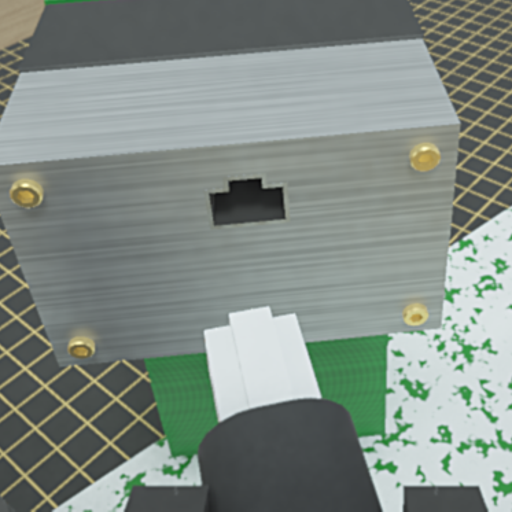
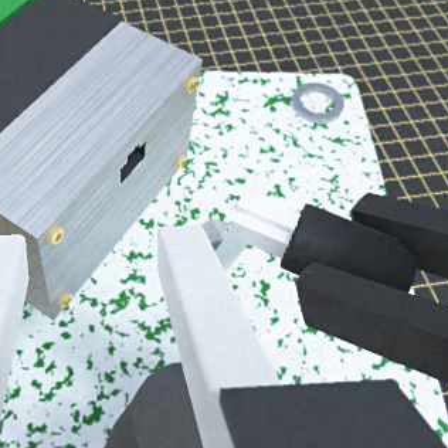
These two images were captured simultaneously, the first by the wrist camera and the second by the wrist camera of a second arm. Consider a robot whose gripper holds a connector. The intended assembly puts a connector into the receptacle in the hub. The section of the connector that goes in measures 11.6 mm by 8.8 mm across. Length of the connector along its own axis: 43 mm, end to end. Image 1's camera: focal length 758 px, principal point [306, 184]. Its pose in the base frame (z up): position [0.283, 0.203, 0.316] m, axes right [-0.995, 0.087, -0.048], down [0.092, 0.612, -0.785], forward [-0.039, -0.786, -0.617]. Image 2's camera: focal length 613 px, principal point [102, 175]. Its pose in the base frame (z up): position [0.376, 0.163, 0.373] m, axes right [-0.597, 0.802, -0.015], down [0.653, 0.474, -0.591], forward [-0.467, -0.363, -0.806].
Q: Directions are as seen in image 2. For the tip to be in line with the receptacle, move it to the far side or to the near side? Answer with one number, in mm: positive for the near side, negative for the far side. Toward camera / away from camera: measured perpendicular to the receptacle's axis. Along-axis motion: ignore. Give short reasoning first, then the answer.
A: Image 2: tip at [235, 210], receptacle at [133, 162]
Image 1: tip at [250, 337], receptacle at [248, 206]
Let g be the gap along the axis, d the offset away from image 2's camera, and s the offset downward in image 2
s ≈ -2.3 mm
In image 2 it looks 28.8 mm out along the axis: 0.94 g + 0.33 d = 28.8
In image 1 it looks -0.4 mm across the axis (right is positive): 0.6 d - 0.8 s = -0.4
Solving: g = 31.9 mm, d = -3.7 mm
Answer: -3.7
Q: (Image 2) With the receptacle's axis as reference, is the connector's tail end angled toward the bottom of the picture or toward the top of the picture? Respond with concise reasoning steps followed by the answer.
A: Tip at [235, 210]
30 mm back along its center line: [352, 259]
If it were straight, that would be at [346, 273]
The difference has a component of 14.7 px toward the top of the picture
At about 4.17 px/mm, that's 14.7 / 4.17 = 3.5 mm
Its tail end leans asin(3.5 / 30) = 7° that way, so its tip points toward the bottom of the picture
Answer: Up
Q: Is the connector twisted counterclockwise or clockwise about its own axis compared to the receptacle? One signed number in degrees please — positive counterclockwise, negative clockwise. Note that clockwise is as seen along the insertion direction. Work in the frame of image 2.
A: -3
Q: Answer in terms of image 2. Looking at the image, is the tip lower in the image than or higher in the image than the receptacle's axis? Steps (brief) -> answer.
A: Tip at [235, 210], receptacle at [133, 162]
Gap along the axis ≈ 31.9 mm
Pushed straight in, it lands at [133, 153]
Its miss has a component of 8.2 px toward the top of the picture
Scale that way ≈ 3.61 px/mm
Offset = 8.2 / 3.61 = 2.3 mm
Answer: Higher
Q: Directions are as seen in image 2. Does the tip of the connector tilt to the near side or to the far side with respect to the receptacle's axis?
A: Near side
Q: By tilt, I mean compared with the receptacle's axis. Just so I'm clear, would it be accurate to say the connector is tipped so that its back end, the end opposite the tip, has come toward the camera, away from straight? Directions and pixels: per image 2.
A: No
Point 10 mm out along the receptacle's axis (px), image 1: [249, 247]
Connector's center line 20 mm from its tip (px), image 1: [284, 477]
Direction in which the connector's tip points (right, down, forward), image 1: [-0.24, -0.61, 0.76]
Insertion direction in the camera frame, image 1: [-0.09, -0.61, 0.79]
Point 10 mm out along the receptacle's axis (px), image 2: [162, 179]
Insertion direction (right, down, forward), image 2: [-0.80, -0.47, 0.36]
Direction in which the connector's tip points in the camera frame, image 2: [-0.88, -0.38, 0.27]
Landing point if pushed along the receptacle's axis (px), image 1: [244, 185]
